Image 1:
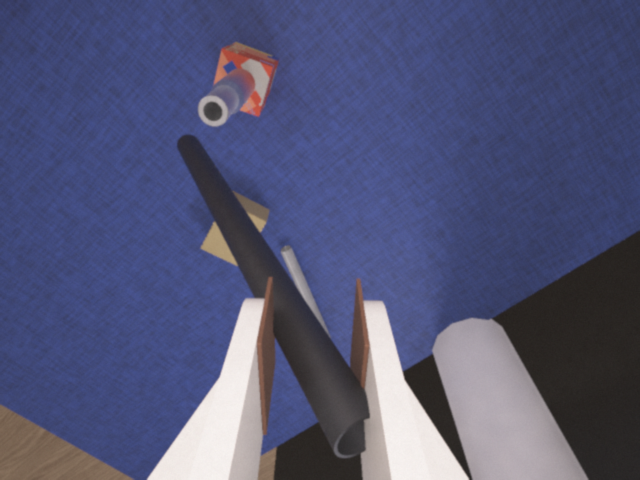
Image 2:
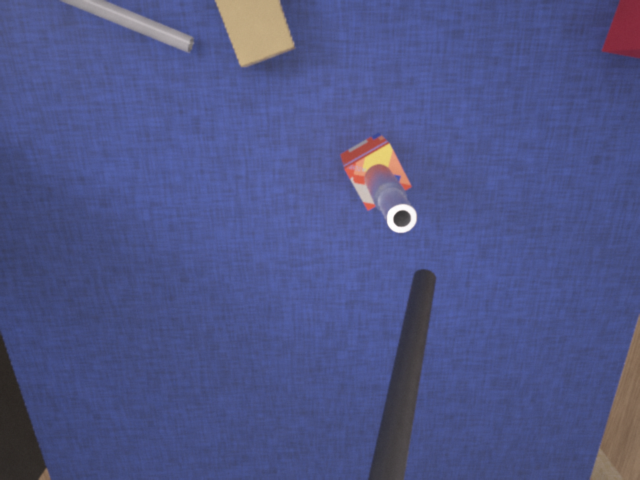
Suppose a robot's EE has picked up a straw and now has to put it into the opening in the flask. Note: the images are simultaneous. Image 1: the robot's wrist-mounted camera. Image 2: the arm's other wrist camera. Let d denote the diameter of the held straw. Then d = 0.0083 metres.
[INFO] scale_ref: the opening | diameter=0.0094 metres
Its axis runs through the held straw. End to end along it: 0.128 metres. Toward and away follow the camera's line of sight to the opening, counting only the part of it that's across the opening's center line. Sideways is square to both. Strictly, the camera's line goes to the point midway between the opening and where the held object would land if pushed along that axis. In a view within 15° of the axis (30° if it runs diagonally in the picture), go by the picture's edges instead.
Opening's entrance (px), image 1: [212, 111]
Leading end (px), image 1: [188, 145]
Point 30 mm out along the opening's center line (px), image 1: [197, 126]
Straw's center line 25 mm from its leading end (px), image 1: [203, 169]
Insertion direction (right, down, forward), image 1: [0.00, -0.48, 0.88]
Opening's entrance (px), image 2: [401, 218]
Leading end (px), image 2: [424, 277]
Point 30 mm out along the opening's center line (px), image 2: [415, 241]
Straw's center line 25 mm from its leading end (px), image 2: [414, 328]
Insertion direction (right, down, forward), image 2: [-0.01, -0.37, 0.93]
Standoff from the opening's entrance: 57.7 mm
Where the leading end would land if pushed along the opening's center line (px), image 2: [396, 224]
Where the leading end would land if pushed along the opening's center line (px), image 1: [220, 111]
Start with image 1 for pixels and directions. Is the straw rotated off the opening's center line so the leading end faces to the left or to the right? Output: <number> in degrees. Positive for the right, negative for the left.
-25
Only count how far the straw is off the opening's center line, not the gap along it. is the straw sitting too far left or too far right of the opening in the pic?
too far right
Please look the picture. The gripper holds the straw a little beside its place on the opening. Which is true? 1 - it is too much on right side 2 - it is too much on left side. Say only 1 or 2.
1
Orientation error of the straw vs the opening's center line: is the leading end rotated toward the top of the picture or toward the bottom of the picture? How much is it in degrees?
Up, 3°
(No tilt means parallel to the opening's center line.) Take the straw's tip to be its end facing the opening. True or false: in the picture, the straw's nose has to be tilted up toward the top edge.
False
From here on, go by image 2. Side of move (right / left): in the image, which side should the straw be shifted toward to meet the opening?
Right
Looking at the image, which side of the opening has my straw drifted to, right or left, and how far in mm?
Left, 3.5 mm
